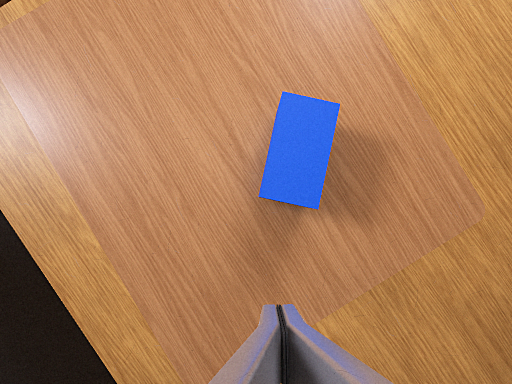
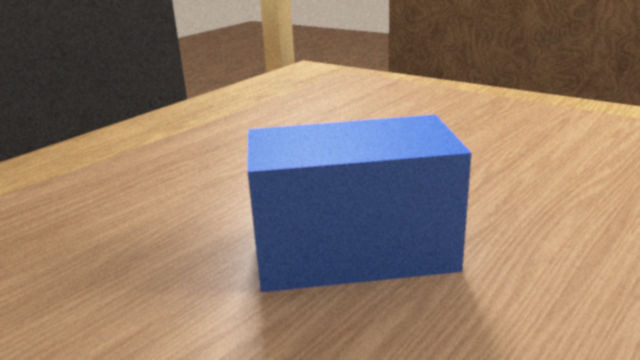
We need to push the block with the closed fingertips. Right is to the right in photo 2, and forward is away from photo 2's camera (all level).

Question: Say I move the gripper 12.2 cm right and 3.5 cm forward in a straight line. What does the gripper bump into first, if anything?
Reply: Nothing
